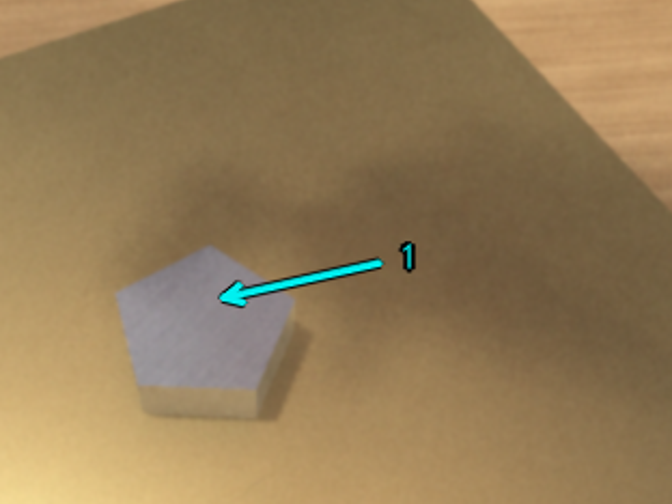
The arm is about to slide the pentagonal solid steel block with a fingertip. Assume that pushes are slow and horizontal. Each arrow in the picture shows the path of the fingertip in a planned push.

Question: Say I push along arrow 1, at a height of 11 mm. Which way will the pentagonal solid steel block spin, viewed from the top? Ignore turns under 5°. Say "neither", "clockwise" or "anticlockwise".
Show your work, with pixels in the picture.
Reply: The push goes from (378, 263) to (224, 297).
In the picture, it goes mostly left.
The center of mass is at (204, 336). Projected to the push's height, it's at (204, 330).
The push's line passes above the center of mass.
Pushing left, above the center of mass, turns it counterclockwise.
Answer: anticlockwise
